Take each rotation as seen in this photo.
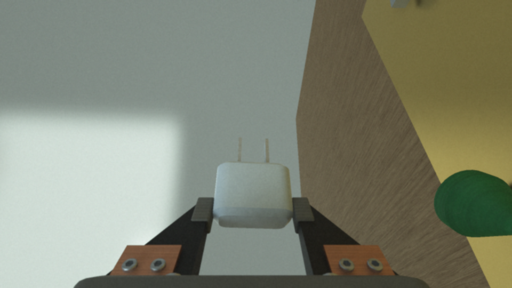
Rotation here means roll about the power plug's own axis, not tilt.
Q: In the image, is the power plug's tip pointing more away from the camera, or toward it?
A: Away
